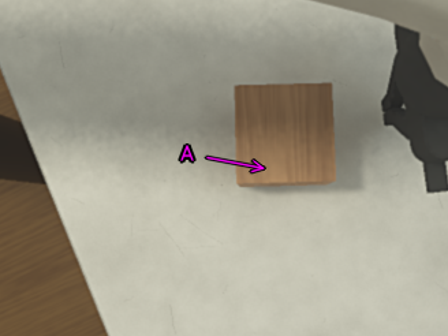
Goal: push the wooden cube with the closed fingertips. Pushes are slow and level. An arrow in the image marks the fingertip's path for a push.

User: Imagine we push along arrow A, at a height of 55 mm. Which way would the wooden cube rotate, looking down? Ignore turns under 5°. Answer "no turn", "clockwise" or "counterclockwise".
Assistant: counterclockwise
